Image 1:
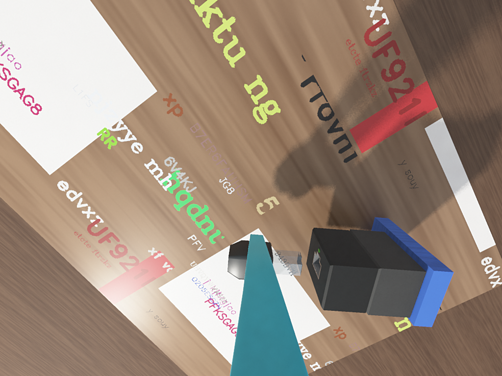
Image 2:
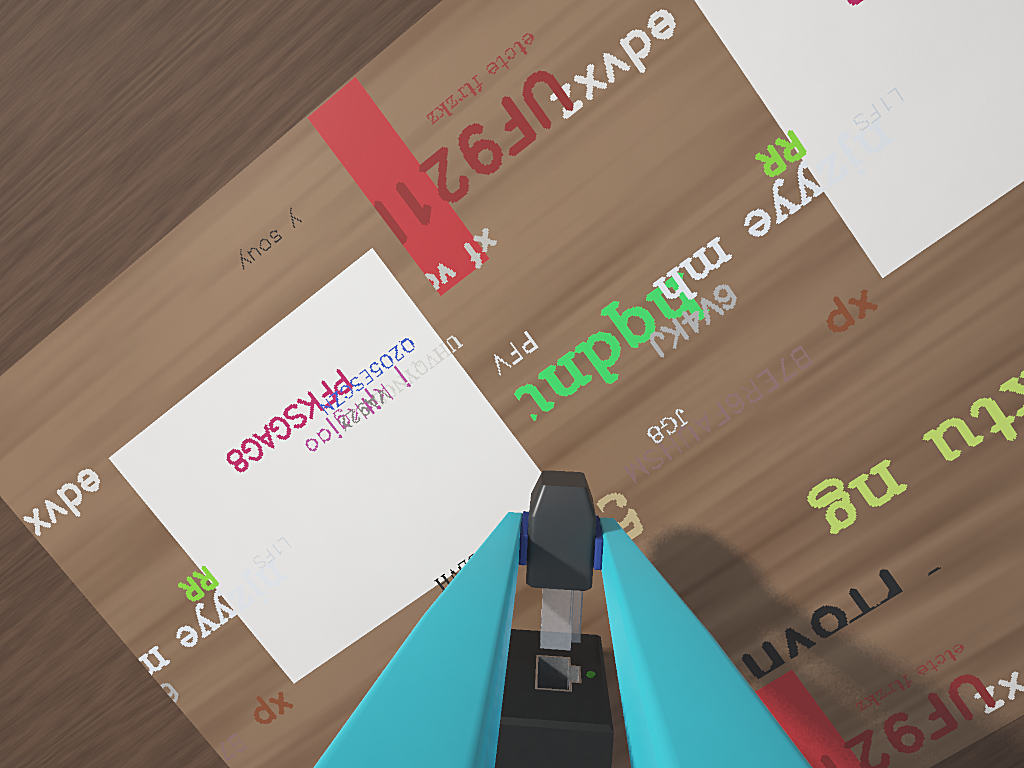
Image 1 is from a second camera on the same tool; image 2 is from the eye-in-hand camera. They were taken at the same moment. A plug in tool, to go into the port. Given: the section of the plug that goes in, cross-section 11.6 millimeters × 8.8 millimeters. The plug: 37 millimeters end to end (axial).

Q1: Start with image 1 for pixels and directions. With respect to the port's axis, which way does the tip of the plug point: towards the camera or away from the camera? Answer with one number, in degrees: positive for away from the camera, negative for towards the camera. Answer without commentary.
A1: 0.0
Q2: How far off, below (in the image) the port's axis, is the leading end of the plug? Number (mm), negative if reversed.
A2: -0.1
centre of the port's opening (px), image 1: (316, 264)
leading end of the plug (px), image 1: (299, 263)
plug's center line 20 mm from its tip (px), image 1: (261, 260)
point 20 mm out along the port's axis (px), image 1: (278, 261)
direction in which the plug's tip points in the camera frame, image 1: [1.00, 0.08, 0.03]
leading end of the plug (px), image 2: (555, 635)
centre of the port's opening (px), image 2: (553, 672)
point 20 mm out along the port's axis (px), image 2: (557, 590)
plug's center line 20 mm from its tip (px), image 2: (559, 551)
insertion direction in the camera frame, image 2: [-0.04, 0.99, 0.15]
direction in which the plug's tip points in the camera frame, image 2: [-0.04, 0.99, 0.15]
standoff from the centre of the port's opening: 9.0 mm
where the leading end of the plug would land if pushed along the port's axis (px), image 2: (553, 672)
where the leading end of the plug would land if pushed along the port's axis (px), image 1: (316, 264)
